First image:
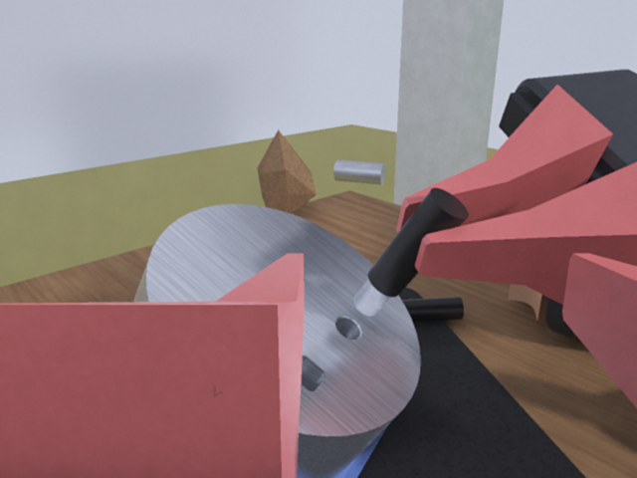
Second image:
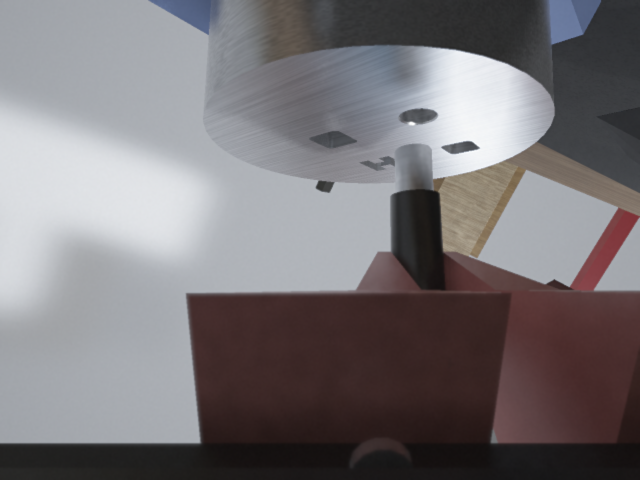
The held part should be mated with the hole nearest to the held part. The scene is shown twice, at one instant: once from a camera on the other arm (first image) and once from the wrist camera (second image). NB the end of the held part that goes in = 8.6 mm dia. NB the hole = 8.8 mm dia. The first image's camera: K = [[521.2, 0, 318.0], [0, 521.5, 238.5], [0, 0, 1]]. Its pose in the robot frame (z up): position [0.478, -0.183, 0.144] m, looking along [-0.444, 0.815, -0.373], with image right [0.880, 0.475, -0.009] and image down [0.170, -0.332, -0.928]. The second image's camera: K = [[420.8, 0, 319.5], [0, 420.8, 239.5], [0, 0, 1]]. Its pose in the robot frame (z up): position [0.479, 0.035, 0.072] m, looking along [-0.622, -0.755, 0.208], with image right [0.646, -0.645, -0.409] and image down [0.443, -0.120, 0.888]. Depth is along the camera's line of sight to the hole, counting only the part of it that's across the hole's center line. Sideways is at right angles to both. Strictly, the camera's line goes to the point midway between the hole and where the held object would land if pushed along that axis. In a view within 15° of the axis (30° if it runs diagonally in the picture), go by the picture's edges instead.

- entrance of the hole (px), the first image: [348, 327]
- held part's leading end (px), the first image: [365, 305]
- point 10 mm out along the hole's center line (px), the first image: [363, 307]
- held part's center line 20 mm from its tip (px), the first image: [400, 262]
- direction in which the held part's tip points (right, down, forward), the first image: [-0.46, 0.69, 0.55]
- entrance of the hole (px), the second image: [418, 116]
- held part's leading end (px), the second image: [412, 150]
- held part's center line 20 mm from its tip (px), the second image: [416, 233]
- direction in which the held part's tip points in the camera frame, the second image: [0.00, -0.99, 0.16]
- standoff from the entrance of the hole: 9 mm
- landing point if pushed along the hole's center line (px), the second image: [413, 113]
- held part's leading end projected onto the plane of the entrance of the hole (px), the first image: [351, 323]
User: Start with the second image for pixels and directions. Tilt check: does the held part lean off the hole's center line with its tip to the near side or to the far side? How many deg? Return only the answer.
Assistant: 1° to the far side
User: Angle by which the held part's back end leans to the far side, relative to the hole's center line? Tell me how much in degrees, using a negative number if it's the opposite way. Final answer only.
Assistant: -1
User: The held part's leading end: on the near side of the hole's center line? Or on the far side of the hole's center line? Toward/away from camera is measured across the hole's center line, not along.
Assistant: near side
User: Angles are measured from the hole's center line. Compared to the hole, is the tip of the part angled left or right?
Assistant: Left.
